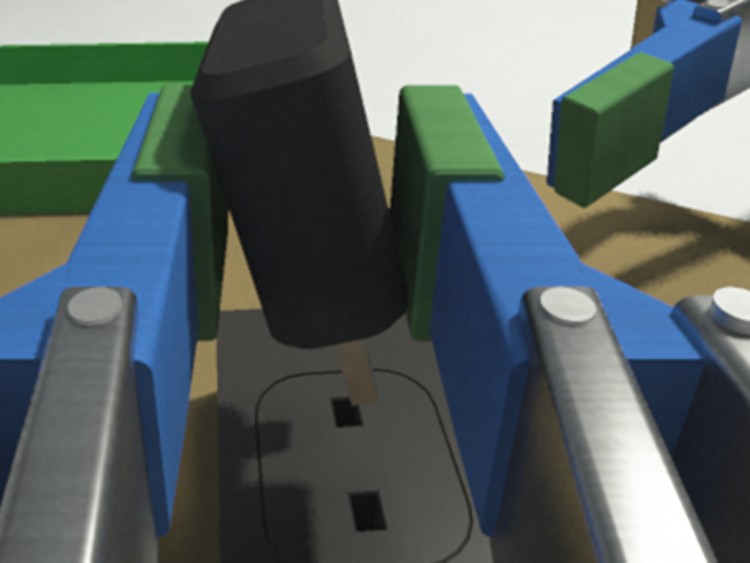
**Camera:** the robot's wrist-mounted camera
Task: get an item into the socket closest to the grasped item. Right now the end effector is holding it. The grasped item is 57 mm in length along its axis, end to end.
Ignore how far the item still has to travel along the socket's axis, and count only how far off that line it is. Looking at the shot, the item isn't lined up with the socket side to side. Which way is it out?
Left
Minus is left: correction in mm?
0.8 mm
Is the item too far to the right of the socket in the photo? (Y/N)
N
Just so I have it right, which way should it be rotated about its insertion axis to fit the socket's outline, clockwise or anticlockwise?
Anticlockwise
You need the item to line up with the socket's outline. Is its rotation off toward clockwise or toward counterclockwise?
It's off toward clockwise.
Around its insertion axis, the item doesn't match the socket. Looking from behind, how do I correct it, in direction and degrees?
Counter-clockwise by 5°
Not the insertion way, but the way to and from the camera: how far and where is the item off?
1.9 mm too far from the camera
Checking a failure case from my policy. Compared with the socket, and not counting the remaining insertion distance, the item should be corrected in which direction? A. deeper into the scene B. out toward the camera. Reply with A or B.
B
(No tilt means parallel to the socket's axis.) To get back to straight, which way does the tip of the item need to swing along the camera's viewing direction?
Away from the camera
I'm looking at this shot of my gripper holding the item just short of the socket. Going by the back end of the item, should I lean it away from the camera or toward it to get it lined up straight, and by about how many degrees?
Toward the camera, 3°
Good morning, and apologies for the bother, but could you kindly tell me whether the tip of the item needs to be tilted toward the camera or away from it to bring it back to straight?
Away
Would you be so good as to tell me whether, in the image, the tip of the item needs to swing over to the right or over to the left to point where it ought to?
It needs to swing 16° over to the left.
